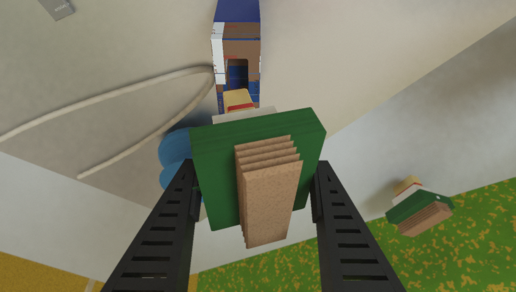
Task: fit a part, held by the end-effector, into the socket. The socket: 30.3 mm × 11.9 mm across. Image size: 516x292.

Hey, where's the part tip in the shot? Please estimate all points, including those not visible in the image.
[235, 113]

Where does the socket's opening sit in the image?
[237, 83]

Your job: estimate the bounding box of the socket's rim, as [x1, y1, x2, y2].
[225, 58, 248, 105]

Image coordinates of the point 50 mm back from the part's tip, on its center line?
[265, 202]

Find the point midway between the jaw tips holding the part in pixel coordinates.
[256, 165]

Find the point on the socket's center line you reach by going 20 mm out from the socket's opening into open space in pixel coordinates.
[236, 105]

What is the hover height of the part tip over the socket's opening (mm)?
29.3 mm

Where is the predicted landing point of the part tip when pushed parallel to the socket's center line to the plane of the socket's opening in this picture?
[237, 80]

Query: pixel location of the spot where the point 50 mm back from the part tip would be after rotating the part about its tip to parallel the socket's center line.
[231, 203]

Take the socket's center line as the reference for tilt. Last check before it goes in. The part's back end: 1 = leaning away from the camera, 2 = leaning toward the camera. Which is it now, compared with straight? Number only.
1

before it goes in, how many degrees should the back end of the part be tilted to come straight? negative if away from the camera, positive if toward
+1.5°

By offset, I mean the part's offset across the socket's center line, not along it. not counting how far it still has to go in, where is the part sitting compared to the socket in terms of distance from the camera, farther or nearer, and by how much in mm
nearer, 2.3 mm

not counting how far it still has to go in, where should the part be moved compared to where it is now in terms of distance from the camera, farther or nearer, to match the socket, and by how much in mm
farther, 2.3 mm

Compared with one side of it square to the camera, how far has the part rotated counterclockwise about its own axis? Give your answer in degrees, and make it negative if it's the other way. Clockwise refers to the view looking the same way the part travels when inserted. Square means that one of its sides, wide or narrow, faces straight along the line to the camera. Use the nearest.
-11.4
